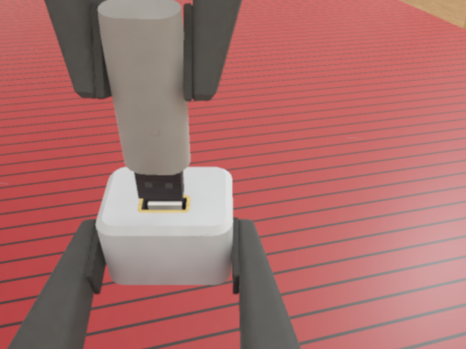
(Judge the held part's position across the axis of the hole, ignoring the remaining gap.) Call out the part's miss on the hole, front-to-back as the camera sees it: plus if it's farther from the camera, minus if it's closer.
-3 mm

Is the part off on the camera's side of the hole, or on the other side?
the camera's side

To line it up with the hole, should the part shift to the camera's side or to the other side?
the other side

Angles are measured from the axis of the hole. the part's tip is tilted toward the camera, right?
no

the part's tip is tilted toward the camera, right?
no
